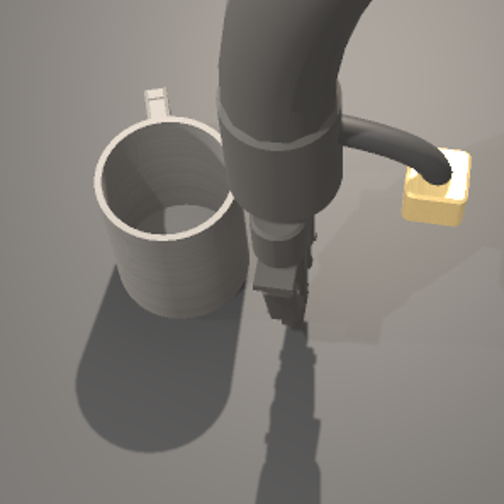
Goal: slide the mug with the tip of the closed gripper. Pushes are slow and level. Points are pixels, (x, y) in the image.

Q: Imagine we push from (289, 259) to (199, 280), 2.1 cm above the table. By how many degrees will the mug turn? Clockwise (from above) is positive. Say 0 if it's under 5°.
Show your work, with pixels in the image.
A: In the image, it goes mostly left.
The center of mass is at (175, 216). Projected to the push's height, it's at (179, 232).
The push's line passes below the center of mass.
Pushing left, below the center of mass, turns it clockwise.
Answer: 22
